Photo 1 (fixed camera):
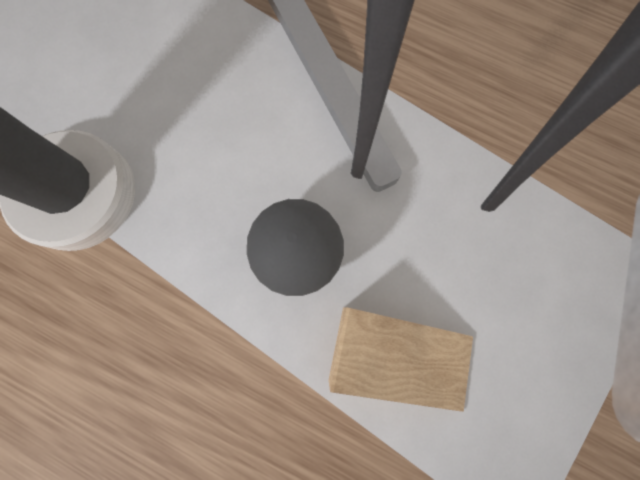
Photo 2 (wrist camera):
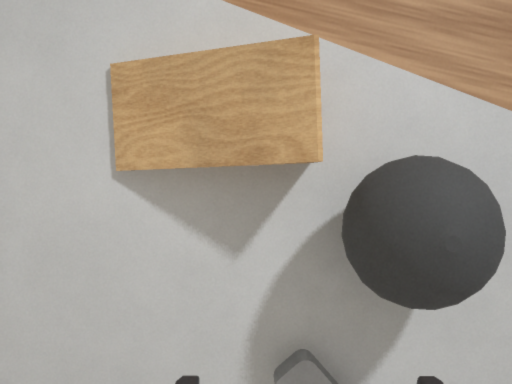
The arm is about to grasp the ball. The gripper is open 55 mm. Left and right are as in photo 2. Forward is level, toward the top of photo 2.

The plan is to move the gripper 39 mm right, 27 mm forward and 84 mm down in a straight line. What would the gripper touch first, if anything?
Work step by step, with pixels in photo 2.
Path of the gripper's tip: (308, 380) to (371, 229)
Height above the table: 110 mm to 26 mm
After 55 mm, a finger hits the ball at (441, 274).
Answer: The ball
